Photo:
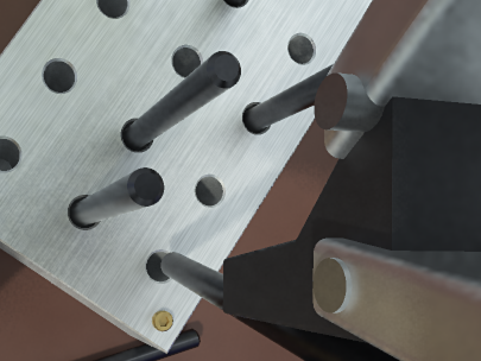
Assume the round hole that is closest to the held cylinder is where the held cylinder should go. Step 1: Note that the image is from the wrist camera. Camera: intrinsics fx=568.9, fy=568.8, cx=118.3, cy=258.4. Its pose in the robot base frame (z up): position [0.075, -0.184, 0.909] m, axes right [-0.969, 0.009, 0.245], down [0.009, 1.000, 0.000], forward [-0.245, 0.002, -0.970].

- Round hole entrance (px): [161, 266]
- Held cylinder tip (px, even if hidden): [171, 263]
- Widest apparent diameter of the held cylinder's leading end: 18 px
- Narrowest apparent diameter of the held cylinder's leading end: 17 px
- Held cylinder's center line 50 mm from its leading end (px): [300, 334]
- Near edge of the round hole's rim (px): [146, 266]
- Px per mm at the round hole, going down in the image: 4.4
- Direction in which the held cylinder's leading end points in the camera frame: [-0.25, -0.18, 0.95]
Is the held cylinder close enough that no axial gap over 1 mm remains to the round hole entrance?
No
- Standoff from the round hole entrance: 7.1 mm
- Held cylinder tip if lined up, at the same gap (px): [171, 267]
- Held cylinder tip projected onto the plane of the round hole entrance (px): [161, 263]
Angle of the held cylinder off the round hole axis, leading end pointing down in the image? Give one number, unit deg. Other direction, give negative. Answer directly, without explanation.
-10
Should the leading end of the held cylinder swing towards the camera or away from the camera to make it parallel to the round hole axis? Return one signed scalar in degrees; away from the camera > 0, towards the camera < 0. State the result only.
1
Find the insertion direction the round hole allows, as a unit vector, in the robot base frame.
[0.00, 0.00, -1.00]
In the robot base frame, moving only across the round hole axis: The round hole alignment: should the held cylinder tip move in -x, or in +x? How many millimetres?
0.0 mm
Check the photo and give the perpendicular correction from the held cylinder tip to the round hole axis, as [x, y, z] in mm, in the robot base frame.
[0.0, 0.7, 0.0]
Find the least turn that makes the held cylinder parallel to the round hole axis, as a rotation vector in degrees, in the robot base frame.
[10, 0, 0]
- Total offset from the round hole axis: 0.7 mm
